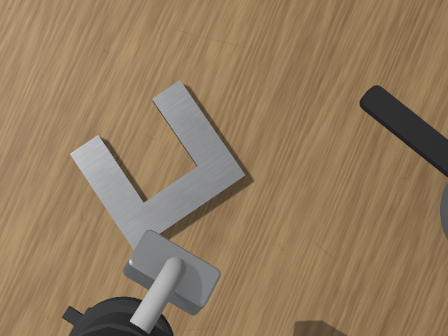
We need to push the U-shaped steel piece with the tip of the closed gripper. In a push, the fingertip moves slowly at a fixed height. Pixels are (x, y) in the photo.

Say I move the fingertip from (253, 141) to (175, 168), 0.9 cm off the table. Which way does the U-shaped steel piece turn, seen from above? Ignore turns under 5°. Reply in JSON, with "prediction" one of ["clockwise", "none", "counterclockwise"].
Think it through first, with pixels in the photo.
In the photo, it goes mostly left.
The center of mass is at (162, 172).
The push's line passes through the center of mass.
Pushing left, through the center of mass, slides it with almost no turn.
Answer: {"prediction": "none"}
